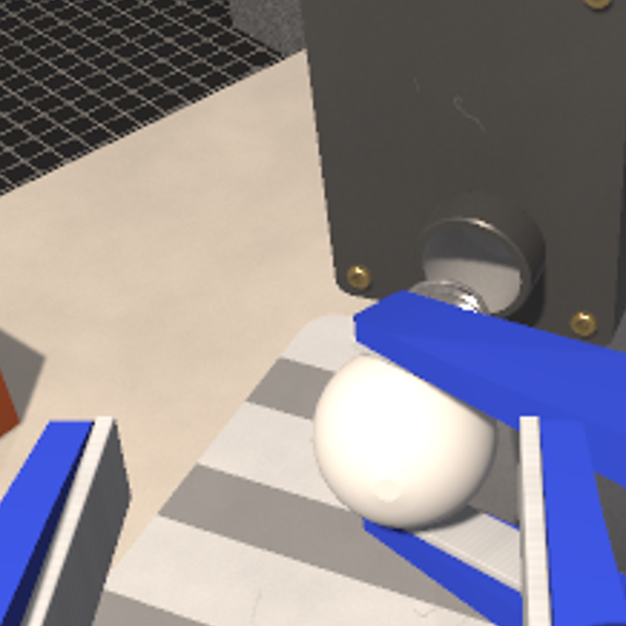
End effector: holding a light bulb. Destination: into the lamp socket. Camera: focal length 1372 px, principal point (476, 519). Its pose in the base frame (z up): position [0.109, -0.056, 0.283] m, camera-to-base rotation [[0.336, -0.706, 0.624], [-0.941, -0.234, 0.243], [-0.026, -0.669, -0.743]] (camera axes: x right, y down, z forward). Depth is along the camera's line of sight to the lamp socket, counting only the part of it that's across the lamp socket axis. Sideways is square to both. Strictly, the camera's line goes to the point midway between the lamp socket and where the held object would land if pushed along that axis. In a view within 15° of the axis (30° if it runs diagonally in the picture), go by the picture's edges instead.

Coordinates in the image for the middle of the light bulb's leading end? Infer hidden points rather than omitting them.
(444, 320)

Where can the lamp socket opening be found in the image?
(471, 271)

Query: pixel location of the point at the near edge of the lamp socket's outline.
(491, 236)

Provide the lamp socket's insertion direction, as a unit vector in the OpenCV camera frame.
[0.34, -0.71, 0.62]

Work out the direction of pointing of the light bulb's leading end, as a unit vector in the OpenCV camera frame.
[0.15, -0.61, 0.78]

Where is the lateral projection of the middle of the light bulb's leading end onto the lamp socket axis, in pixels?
(446, 315)

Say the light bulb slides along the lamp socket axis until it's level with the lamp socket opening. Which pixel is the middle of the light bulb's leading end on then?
(470, 276)

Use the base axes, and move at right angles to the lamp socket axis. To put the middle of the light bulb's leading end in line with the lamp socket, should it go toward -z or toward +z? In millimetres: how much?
+z, 1 mm

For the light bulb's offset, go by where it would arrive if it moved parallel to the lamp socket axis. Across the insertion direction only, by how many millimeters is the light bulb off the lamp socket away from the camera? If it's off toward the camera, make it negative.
+1 mm

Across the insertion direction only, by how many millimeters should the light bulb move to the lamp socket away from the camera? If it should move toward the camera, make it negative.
-1 mm

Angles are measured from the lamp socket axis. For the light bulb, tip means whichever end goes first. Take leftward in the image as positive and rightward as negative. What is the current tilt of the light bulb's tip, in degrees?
6°

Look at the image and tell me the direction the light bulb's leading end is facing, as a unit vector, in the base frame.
[0.97, 0.19, -0.18]

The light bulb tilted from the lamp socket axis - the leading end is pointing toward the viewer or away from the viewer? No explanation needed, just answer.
away

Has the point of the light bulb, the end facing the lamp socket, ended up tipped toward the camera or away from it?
Away from it
